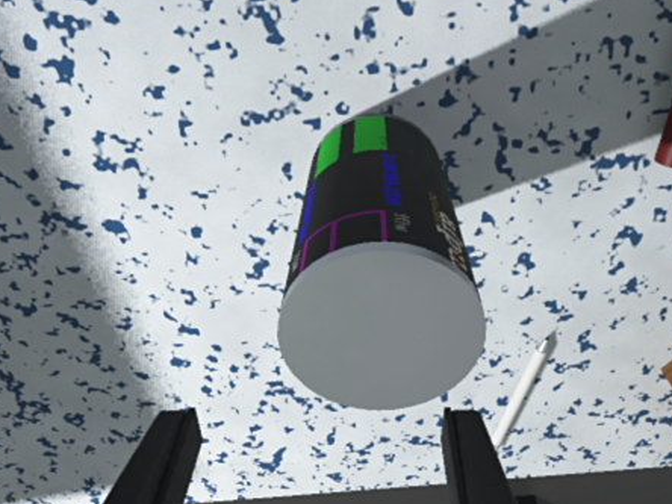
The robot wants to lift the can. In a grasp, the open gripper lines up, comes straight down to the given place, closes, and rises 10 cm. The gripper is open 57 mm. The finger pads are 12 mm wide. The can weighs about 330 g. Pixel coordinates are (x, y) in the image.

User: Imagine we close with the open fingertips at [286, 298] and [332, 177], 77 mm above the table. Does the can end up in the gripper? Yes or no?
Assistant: No
